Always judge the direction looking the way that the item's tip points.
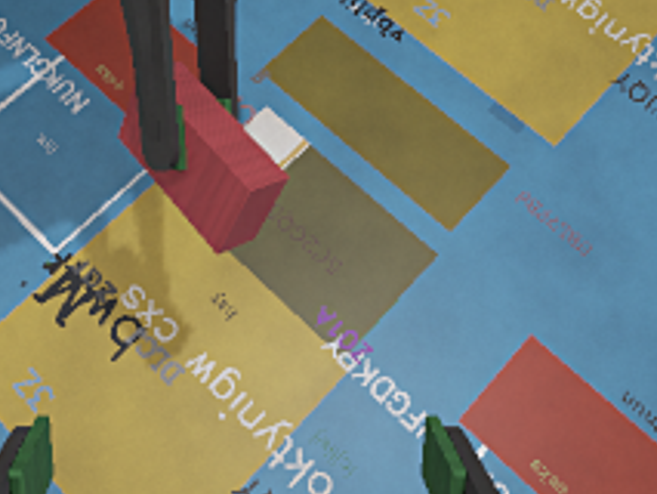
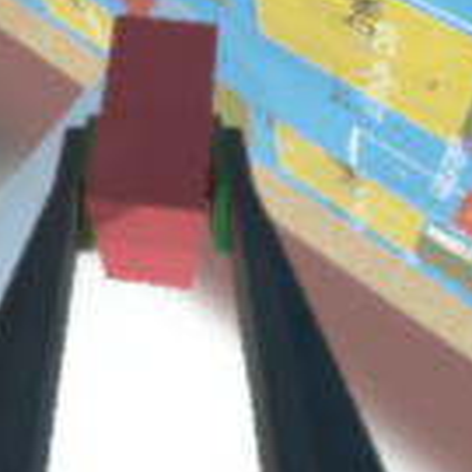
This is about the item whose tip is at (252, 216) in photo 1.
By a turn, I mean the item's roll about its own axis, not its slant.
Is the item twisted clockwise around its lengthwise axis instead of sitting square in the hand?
yes
